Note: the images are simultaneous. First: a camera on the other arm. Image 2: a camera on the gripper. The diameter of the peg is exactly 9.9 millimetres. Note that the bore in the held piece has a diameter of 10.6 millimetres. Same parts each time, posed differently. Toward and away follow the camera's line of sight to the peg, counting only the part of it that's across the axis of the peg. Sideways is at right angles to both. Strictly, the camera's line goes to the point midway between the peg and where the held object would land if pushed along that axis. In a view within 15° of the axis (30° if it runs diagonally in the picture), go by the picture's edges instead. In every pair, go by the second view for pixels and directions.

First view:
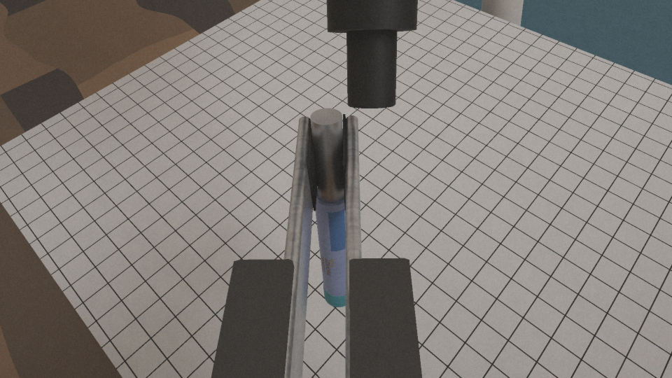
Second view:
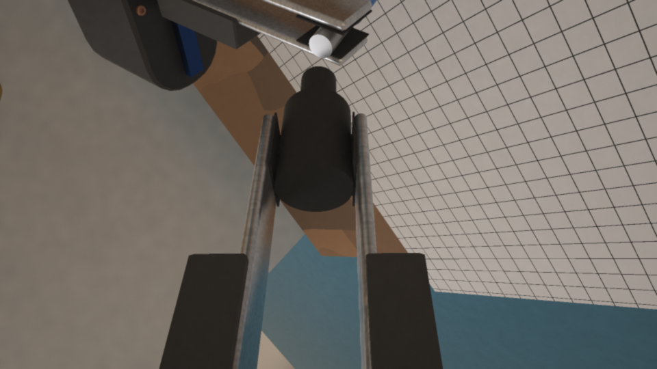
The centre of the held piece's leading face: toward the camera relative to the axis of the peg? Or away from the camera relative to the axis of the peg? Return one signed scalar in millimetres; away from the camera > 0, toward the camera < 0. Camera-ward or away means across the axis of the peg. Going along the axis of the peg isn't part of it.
11.5
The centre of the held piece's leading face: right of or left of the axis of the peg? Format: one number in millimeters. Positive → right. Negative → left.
7.8
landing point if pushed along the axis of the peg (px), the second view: (321, 77)

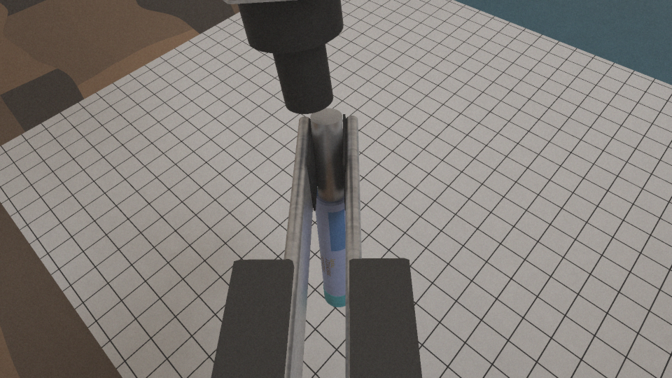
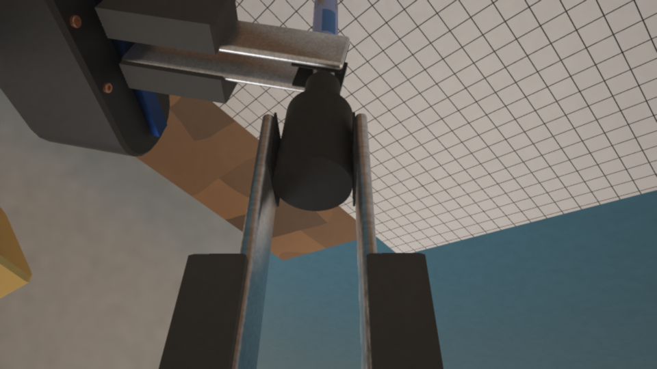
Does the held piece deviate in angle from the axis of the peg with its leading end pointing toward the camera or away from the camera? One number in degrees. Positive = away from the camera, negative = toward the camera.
5
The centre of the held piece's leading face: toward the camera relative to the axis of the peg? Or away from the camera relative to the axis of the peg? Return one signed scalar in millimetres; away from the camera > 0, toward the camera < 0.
-4.7
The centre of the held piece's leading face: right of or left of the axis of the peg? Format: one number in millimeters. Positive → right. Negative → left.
-0.2
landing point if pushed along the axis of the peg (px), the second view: (323, 78)

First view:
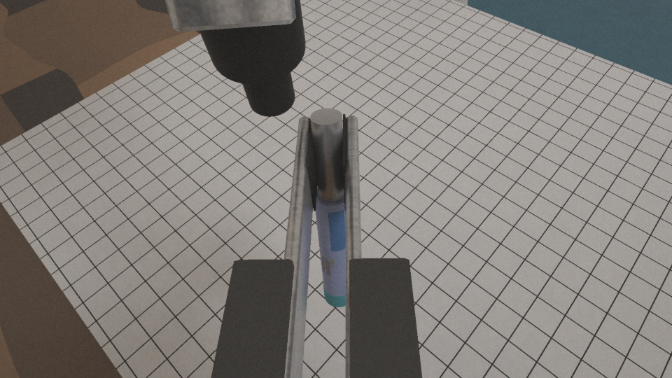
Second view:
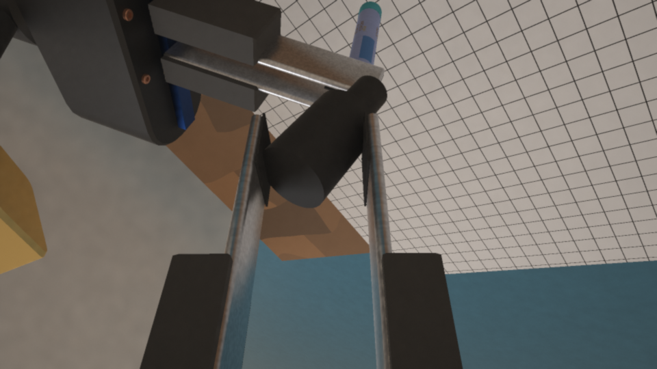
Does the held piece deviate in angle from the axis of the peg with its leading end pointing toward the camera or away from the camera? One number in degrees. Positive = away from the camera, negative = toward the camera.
0
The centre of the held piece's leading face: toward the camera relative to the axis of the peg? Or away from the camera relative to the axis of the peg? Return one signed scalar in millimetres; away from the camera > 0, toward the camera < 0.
-16.6
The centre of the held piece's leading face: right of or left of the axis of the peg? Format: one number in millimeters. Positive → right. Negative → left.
6.8
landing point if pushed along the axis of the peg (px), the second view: (372, 86)

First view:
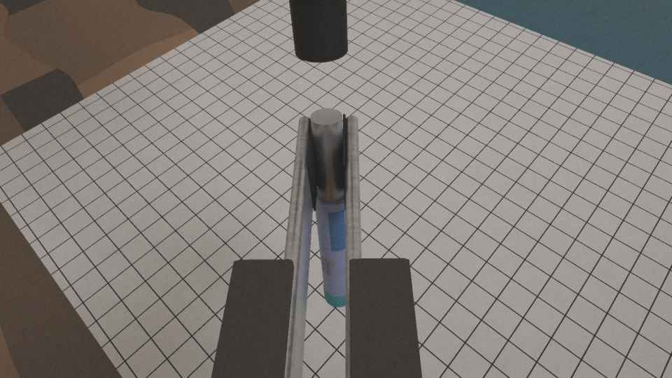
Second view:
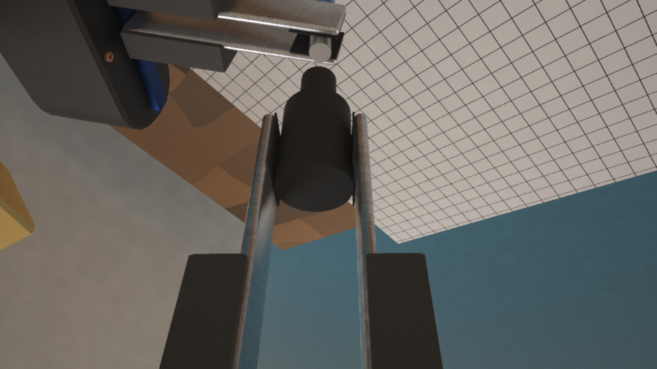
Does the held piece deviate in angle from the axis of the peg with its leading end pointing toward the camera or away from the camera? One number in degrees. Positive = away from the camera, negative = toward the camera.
0
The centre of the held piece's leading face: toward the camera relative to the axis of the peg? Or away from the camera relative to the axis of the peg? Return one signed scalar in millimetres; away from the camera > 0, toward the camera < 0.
0.0
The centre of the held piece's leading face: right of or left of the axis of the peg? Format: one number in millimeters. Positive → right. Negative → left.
0.0
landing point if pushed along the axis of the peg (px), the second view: (320, 52)

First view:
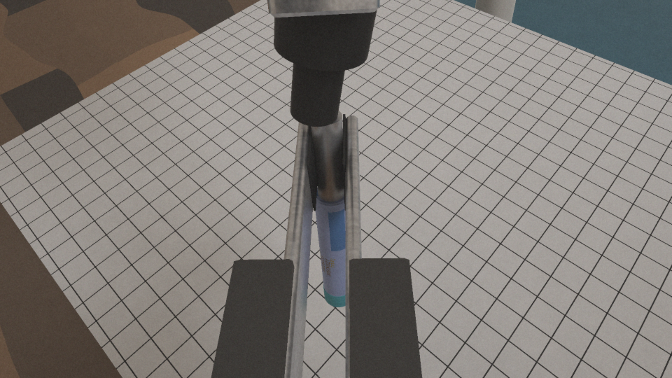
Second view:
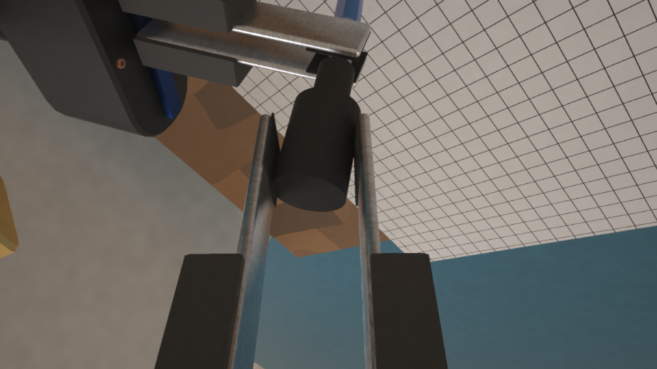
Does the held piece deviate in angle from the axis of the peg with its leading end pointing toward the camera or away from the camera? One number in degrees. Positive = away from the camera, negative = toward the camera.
-11
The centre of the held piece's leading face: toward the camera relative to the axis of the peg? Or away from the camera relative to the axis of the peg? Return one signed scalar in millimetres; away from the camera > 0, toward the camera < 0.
-3.6
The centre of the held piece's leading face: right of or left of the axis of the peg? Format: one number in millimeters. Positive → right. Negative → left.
-0.7
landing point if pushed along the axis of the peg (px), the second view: (337, 67)

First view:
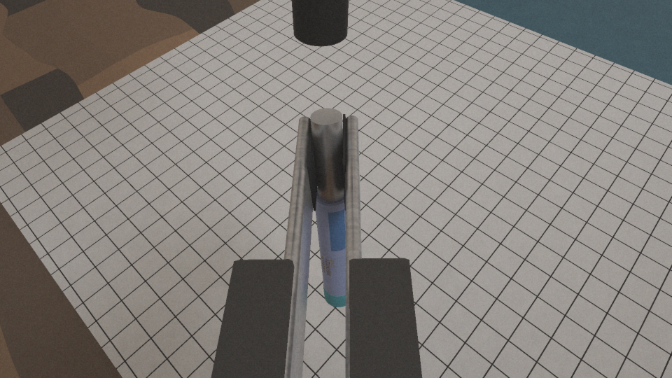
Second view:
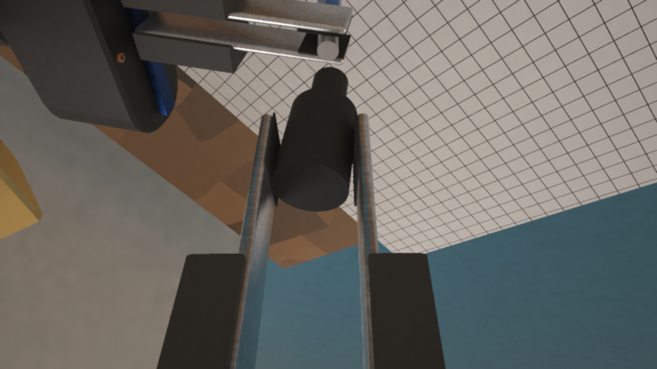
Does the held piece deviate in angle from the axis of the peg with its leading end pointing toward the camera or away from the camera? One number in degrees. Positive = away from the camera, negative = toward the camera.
-4
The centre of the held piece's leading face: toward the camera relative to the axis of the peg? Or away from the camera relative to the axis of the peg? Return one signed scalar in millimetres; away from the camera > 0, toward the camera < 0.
0.0
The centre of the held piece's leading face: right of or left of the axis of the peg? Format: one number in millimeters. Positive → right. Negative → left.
1.6
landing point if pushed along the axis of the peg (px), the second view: (331, 51)
